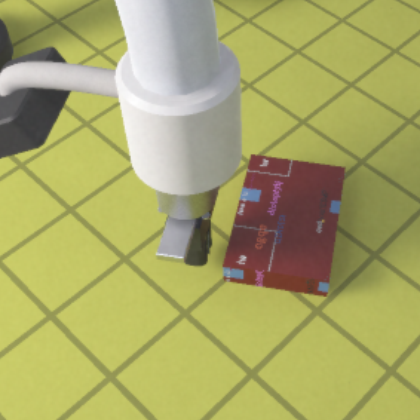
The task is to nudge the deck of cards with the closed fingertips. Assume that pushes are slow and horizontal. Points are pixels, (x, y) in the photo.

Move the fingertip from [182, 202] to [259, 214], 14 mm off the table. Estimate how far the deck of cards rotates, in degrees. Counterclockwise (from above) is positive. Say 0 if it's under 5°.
0
